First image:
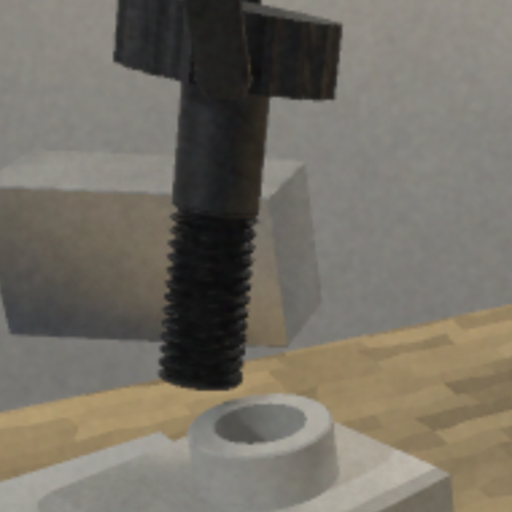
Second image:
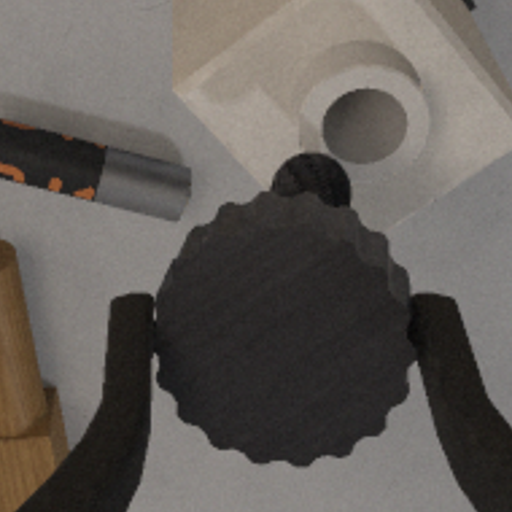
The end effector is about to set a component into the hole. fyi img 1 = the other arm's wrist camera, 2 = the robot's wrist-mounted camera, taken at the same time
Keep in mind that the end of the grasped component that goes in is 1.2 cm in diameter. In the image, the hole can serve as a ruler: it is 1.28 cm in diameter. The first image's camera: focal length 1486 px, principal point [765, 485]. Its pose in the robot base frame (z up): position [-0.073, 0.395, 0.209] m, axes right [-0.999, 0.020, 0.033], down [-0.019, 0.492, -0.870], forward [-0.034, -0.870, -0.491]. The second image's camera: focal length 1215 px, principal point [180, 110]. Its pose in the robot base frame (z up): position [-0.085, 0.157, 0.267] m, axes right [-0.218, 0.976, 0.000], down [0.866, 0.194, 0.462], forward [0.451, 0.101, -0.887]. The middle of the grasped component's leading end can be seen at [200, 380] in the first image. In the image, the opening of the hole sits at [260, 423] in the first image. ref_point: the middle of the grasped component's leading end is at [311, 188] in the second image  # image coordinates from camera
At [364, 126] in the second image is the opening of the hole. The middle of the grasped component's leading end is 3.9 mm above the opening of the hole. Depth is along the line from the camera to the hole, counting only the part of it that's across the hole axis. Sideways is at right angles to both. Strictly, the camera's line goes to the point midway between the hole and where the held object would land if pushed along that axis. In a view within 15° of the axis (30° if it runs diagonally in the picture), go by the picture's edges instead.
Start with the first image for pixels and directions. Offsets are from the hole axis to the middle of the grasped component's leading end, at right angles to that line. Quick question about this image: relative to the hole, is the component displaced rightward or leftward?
It's displaced leftward.
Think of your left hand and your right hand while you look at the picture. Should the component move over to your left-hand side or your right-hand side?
It should move over to the right-hand side.
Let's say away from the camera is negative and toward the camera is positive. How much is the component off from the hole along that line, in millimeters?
-8.8 mm
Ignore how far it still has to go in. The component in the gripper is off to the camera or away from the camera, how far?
Away from the camera, 8.8 mm.
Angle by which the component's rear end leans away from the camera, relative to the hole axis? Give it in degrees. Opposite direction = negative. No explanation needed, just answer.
8
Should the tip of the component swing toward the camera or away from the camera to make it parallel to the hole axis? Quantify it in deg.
away, 8 degrees
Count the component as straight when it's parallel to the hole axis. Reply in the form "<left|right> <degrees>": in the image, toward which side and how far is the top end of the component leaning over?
right 13
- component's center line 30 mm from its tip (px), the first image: [218, 175]
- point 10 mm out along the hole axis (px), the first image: [251, 359]
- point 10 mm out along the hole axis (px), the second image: [373, 160]
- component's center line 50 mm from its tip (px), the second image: [282, 334]
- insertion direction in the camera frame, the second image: [0.00, -0.46, 0.89]
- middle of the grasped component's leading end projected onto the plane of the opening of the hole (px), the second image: [309, 174]
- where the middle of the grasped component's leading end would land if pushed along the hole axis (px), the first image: [204, 403]
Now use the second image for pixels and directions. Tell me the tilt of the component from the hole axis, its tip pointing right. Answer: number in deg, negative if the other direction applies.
6
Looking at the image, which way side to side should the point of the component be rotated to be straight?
Left
